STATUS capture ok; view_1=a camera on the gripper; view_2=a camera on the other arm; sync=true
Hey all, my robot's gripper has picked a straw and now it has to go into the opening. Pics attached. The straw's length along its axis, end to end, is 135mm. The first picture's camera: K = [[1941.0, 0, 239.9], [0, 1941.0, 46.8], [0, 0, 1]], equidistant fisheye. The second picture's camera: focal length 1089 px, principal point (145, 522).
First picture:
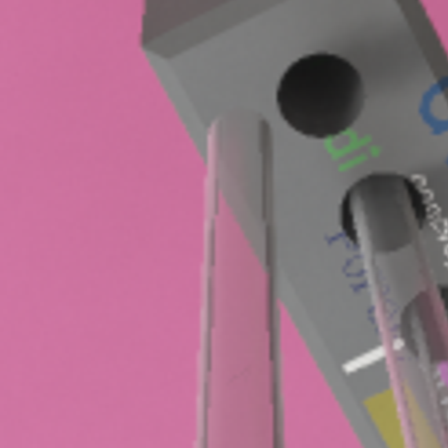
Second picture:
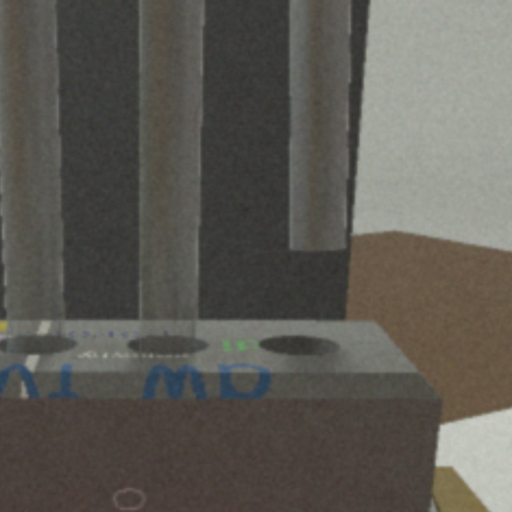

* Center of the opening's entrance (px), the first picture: (321, 95)
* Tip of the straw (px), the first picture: (240, 137)
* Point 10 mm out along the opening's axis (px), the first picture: (327, 121)
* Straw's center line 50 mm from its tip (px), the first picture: (240, 349)
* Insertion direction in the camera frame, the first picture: [-0.03, -0.26, 0.96]
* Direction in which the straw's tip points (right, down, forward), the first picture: [0.00, -0.32, 0.95]
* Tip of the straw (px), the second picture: (317, 247)
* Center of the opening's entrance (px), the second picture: (299, 345)
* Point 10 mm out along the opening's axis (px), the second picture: (303, 263)
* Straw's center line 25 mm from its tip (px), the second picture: (320, 34)
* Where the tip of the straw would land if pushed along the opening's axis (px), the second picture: (312, 328)
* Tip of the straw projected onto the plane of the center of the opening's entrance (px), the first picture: (238, 110)

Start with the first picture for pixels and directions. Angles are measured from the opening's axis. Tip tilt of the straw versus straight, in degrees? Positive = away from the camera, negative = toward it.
-3.3°

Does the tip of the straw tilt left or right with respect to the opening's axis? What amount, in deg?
Right, 2.0°
